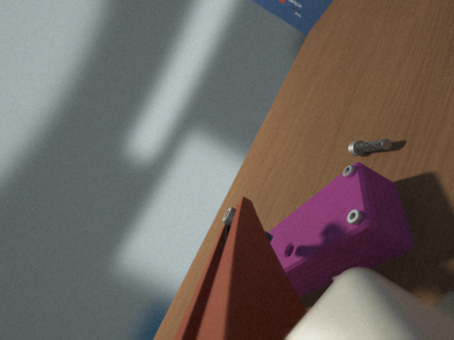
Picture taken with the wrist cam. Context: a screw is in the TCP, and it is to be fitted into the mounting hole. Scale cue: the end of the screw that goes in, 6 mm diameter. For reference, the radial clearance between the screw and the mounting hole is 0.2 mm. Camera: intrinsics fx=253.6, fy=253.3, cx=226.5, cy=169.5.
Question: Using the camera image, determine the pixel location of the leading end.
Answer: [270, 240]
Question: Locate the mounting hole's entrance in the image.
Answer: [289, 249]
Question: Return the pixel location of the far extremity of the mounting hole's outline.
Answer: [286, 248]
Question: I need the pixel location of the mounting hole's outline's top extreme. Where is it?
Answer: [291, 244]
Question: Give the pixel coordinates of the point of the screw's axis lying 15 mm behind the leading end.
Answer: [246, 225]
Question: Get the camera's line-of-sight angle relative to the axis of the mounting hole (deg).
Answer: 63.6°
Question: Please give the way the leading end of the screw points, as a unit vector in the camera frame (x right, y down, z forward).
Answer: [0.85, 0.53, 0.08]
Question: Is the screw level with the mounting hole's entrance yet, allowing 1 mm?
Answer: no
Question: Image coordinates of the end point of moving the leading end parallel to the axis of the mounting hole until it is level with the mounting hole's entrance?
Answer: [288, 249]
